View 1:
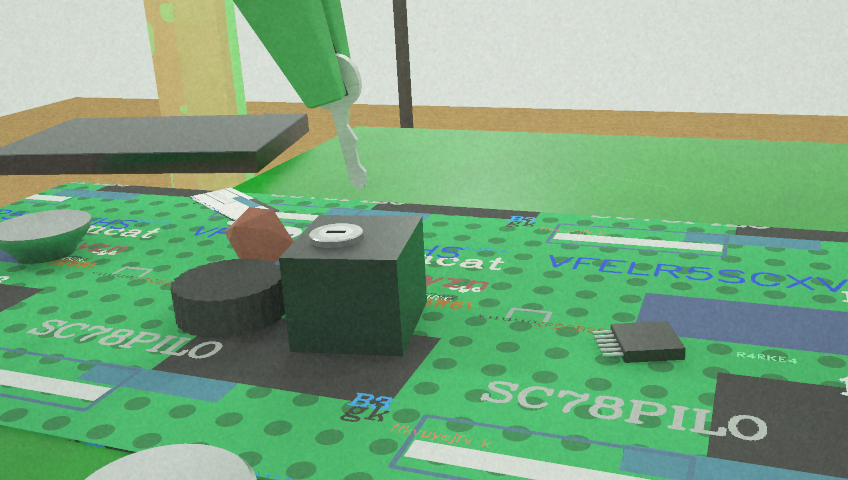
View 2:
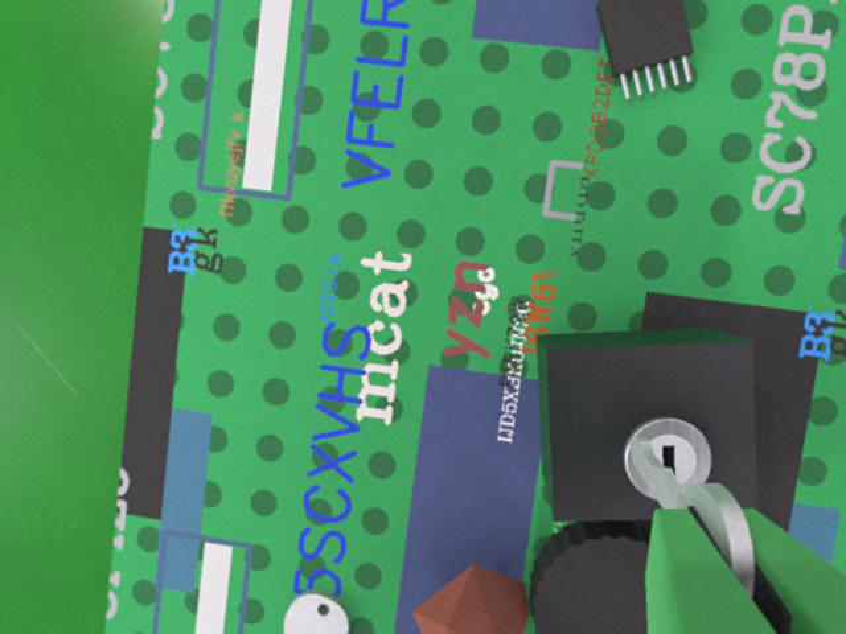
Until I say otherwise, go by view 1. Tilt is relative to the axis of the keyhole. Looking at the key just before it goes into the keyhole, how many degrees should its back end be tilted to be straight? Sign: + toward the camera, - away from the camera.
-2°
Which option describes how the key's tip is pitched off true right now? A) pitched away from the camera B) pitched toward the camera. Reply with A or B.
A
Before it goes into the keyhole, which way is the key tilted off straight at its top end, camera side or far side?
Camera side
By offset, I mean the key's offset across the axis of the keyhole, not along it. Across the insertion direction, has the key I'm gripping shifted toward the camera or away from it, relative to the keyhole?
It has shifted away from the camera.
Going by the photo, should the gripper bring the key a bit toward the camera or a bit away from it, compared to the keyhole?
A bit toward the camera, 7.7 mm.
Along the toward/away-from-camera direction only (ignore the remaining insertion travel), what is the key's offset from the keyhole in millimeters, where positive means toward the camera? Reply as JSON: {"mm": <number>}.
{"mm": -7.7}
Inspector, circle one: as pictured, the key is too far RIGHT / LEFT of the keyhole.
Right
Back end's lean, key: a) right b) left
b
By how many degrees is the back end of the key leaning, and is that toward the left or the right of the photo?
10°, toward the left.
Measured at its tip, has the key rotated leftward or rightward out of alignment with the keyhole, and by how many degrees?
Rightward, 10°
